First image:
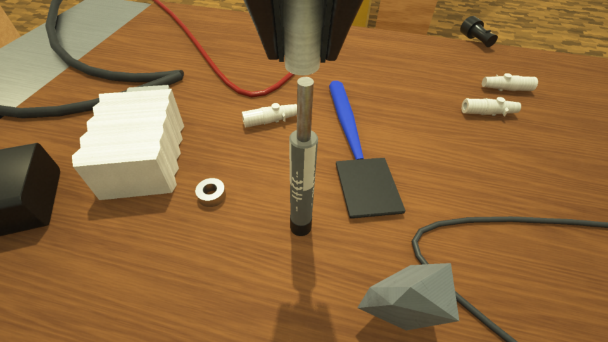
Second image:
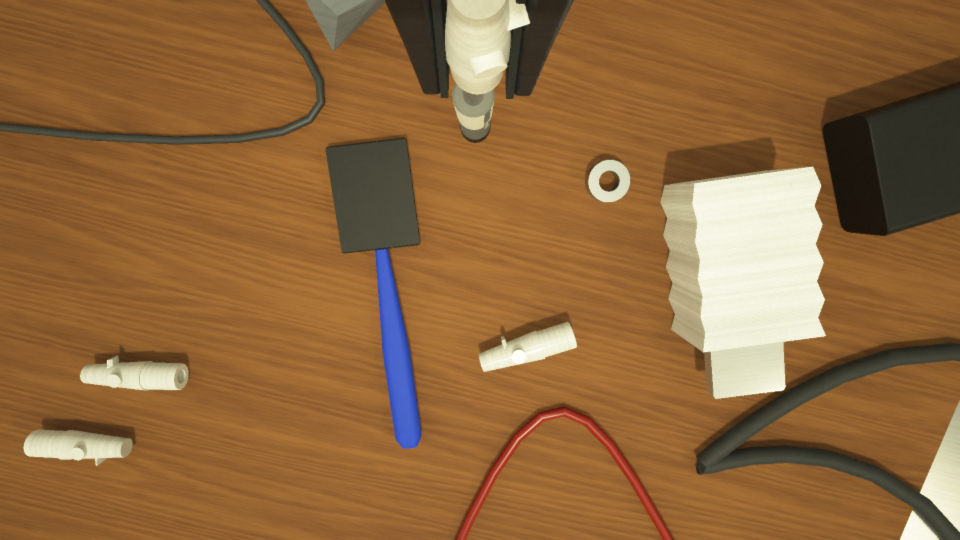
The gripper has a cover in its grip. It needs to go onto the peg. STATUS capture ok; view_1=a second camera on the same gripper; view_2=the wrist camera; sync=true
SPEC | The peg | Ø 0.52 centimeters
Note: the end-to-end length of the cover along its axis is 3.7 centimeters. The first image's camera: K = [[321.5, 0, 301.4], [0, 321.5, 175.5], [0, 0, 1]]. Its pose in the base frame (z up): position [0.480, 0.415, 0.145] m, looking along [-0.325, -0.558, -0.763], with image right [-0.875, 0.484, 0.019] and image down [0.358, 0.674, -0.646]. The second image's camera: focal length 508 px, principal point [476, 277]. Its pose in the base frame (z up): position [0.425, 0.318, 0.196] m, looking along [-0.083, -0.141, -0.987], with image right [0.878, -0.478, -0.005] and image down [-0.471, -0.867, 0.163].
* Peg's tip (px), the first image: [305, 81]
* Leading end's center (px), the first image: [302, 66]
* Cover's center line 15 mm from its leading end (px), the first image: [302, 15]
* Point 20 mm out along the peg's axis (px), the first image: [307, 15]
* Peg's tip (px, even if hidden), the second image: [471, 73]
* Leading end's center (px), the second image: [477, 66]
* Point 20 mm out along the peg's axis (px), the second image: [470, 44]
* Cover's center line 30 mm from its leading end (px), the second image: [478, 9]
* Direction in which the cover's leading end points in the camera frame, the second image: [0.00, -0.15, 0.99]
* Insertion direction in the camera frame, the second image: [0.01, -0.16, 0.99]
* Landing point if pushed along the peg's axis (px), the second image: [477, 73]
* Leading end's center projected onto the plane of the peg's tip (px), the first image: [301, 81]
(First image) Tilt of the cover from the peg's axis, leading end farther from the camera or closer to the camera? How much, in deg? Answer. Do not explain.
Farther, 1 deg
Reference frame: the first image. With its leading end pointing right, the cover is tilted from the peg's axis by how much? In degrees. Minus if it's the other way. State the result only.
0
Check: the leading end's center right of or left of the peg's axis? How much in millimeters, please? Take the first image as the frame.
Left, 1.1 mm
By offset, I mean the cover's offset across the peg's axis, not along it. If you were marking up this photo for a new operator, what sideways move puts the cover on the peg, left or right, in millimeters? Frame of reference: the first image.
Right, 1.1 mm
